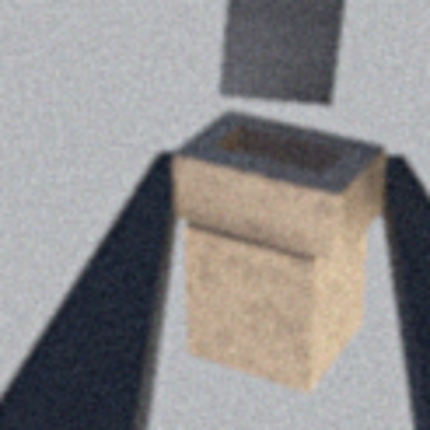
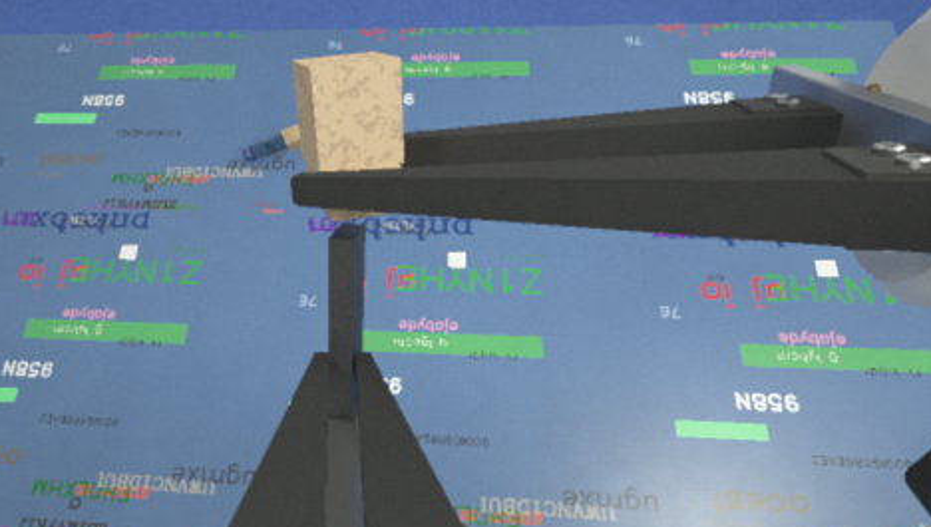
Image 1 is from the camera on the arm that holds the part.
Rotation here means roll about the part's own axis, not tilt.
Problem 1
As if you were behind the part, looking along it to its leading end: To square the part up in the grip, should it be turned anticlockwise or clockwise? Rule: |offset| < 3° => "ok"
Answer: clockwise
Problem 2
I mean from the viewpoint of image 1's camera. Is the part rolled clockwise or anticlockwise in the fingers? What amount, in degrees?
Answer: clockwise, 27°
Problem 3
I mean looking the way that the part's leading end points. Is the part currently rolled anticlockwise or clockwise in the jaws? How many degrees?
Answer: anticlockwise, 27°
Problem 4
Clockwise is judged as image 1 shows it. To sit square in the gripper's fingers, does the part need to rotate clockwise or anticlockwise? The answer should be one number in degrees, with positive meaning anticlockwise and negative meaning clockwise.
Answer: +27
